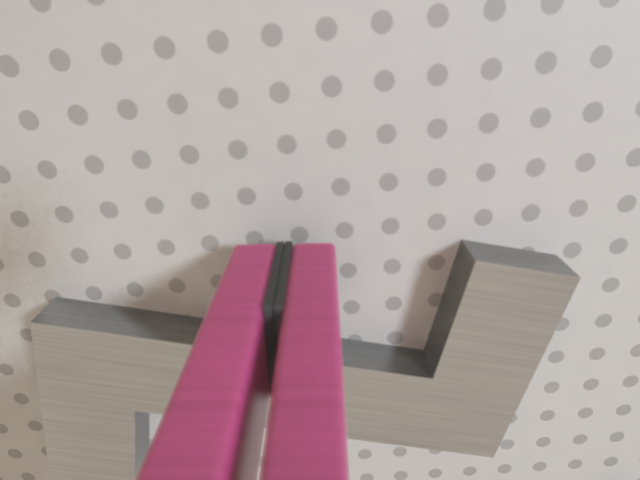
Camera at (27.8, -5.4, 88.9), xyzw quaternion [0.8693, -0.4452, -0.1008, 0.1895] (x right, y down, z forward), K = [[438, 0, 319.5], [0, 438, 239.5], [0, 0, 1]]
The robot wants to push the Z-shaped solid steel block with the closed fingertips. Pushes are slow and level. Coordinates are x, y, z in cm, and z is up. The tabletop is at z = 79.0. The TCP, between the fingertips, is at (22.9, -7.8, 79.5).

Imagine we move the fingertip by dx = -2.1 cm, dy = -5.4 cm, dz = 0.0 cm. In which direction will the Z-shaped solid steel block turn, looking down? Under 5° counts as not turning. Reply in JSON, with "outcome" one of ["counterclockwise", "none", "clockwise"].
{"outcome": "clockwise"}

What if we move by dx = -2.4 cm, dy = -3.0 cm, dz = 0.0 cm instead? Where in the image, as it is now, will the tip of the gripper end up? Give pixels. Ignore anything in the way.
(329, 394)
